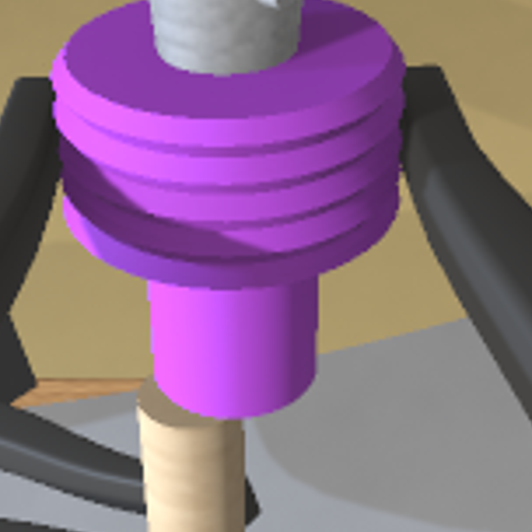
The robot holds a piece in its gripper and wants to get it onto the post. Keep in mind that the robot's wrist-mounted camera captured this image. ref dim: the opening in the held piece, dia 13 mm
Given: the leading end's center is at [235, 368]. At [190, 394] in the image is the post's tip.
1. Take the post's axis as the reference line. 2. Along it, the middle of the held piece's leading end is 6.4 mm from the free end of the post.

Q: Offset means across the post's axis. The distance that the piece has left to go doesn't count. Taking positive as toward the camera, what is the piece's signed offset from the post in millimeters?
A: +3 mm

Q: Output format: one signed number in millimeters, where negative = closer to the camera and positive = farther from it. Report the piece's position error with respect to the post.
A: -3

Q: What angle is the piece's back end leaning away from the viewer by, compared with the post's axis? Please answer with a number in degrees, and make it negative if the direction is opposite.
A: 0

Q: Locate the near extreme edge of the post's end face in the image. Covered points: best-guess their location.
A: [190, 429]

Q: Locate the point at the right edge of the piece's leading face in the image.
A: [316, 363]

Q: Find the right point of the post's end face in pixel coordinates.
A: [243, 392]

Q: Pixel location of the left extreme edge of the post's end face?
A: [137, 395]

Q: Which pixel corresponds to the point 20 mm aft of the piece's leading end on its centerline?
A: [232, 217]

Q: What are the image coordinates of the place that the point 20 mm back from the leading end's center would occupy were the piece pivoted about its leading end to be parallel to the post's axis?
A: [232, 217]

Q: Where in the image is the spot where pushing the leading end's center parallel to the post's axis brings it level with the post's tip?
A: [236, 410]

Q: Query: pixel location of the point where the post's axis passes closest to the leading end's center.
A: [188, 352]
